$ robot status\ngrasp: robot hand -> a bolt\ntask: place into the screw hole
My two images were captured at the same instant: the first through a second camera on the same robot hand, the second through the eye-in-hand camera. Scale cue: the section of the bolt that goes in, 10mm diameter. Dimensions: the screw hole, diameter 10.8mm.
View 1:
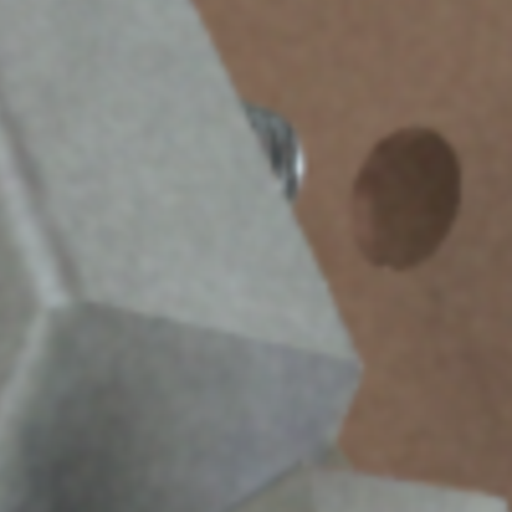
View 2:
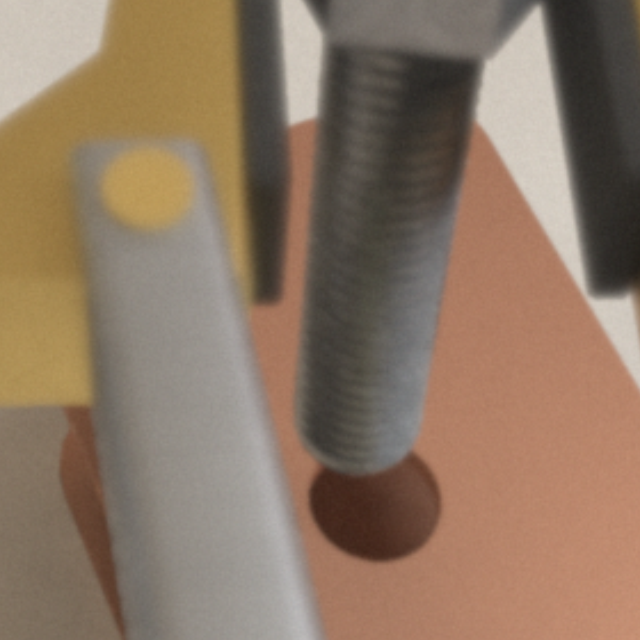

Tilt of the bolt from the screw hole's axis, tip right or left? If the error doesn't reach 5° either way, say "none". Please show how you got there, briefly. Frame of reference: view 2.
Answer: Tip at (356, 418)
50 mm back along its center line: (407, 20)
If it were straight, that would be at (434, 20)
The difference has a component of 26.1 px left
At about 16.9 px/mm, that's 26.1 / 16.9 = 1.5 mm
Its tail end leans asin(1.5 / 50) = 2° that way, so its tip points right
So: none
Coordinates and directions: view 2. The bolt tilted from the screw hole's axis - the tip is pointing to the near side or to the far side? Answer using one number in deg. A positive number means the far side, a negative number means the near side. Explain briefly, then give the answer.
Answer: If it were straight, the bolt would be seen about 28° from end-on
It's seen about 28° from end-on
Its tail end leans 28 - 28 = 0°
So: 0
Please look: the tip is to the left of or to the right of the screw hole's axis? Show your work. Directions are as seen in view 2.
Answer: Tip at (356, 418), screw hole at (374, 498)
Gap along the axis ≈ 13.5 mm
Pushed straight in, it lands at (340, 498)
Its miss has a component of 33.8 px left
Scale that way ≈ 12.49 px/mm
Offset = 33.8 / 12.49 = 2.7 mm
So: left
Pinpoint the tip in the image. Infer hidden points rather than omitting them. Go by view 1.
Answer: (258, 179)
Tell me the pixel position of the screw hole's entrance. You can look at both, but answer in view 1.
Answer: (404, 198)
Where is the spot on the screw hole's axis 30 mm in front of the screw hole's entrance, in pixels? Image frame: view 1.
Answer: (119, 103)
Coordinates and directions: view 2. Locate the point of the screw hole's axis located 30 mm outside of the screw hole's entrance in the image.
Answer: (417, 308)
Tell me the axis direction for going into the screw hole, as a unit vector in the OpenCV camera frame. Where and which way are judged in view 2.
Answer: [-0.03, 0.66, 0.75]
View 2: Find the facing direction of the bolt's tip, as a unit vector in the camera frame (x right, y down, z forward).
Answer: [0.00, 0.66, 0.75]
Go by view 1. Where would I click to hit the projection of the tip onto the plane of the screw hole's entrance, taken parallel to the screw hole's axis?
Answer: (377, 217)
